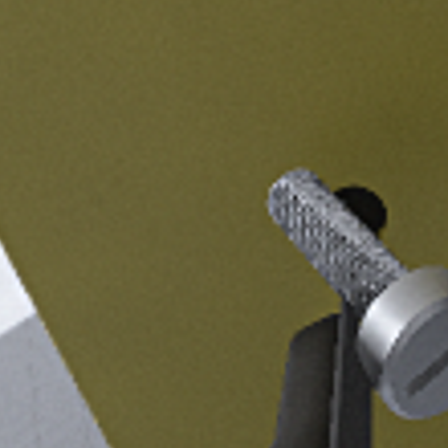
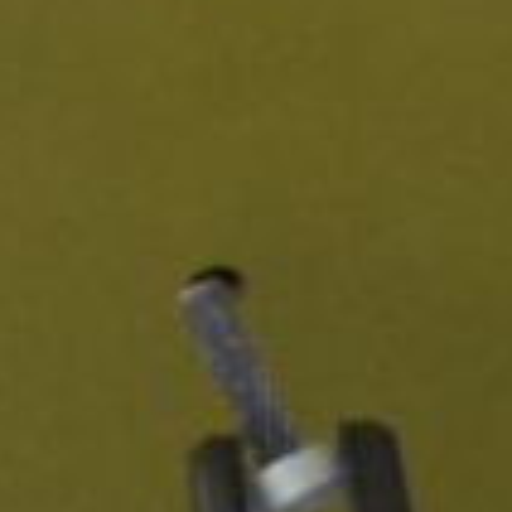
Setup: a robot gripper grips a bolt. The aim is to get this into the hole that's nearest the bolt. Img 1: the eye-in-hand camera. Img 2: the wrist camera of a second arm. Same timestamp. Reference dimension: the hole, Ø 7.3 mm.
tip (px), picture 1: [292, 194]
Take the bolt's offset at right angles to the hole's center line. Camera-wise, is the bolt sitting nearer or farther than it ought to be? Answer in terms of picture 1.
nearer
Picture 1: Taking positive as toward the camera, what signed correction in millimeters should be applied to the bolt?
-4.6 mm
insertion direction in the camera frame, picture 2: [-0.19, -0.67, 0.72]
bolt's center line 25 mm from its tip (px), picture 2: [295, 485]
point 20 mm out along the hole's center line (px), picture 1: [348, 297]
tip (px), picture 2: [197, 293]
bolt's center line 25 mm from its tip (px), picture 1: [427, 342]
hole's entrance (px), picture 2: [217, 288]
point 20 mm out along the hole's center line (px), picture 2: [233, 412]
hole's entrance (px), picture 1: [353, 219]
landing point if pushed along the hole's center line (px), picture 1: [298, 169]
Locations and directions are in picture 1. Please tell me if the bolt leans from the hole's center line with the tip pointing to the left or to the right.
left
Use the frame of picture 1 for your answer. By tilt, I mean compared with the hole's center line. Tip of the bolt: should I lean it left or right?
Right.
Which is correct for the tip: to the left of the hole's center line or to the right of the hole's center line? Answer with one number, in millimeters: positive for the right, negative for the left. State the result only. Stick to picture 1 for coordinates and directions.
-6.6
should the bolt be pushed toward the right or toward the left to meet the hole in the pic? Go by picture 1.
toward the right
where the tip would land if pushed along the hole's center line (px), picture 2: [191, 244]
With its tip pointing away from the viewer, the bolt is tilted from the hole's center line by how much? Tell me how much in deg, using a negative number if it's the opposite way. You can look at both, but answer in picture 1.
-10.5
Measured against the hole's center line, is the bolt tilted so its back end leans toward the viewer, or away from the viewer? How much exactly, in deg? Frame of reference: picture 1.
away, 10.5°
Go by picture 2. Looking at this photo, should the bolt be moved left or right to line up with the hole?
It should be moved right.
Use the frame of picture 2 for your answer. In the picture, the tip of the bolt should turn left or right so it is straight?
right
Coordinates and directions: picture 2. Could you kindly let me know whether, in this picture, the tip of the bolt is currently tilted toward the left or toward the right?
The tip is tilted toward the left.
